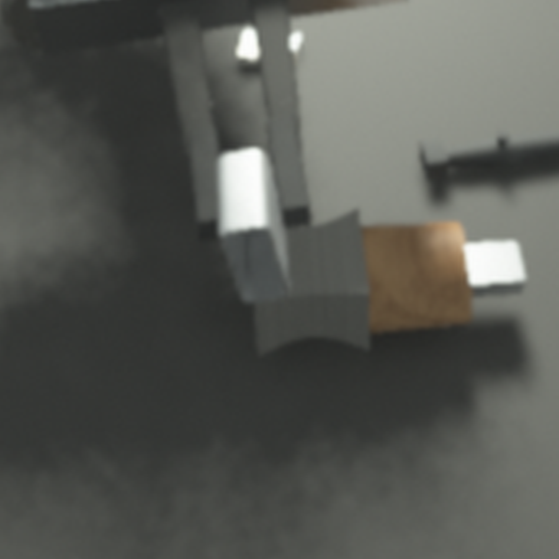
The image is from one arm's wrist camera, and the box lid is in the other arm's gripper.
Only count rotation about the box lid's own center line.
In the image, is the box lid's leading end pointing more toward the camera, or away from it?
toward
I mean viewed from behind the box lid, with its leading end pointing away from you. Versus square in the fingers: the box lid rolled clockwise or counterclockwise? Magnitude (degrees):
5° clockwise
